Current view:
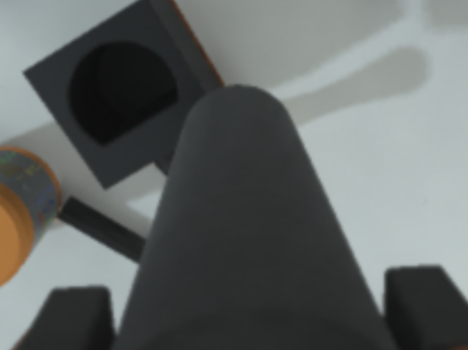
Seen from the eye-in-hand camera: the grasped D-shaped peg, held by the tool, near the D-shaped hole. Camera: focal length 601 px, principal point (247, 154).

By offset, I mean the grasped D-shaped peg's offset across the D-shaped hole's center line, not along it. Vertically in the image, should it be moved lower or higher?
Higher
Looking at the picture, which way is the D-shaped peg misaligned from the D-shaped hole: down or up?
Down
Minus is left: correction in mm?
-36.9 mm
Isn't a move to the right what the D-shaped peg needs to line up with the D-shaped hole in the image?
No
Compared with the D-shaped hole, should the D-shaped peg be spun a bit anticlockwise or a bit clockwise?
anticlockwise
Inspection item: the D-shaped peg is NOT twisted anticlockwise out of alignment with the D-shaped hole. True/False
True
